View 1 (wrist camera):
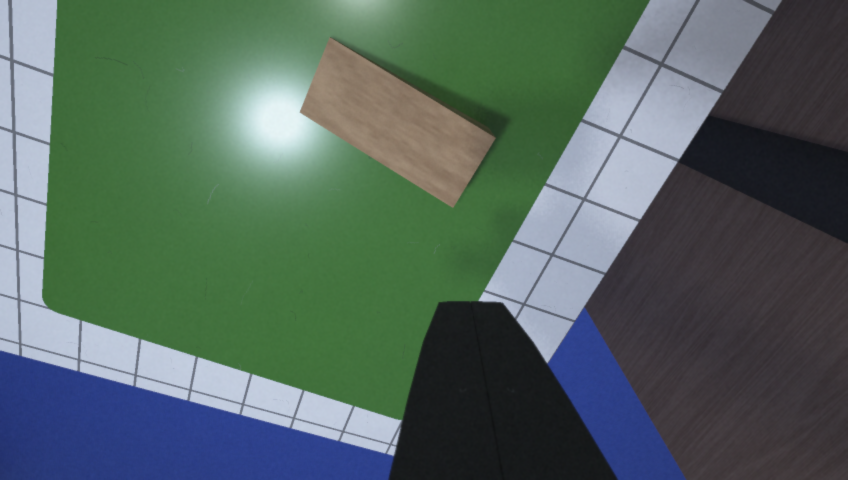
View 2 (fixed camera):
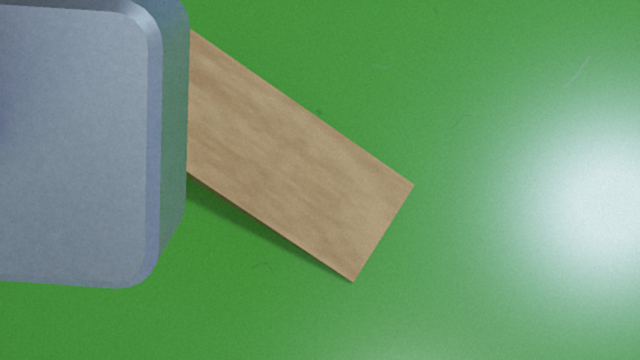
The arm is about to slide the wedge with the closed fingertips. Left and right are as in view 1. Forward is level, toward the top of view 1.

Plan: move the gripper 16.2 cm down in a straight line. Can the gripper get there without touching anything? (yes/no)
yes
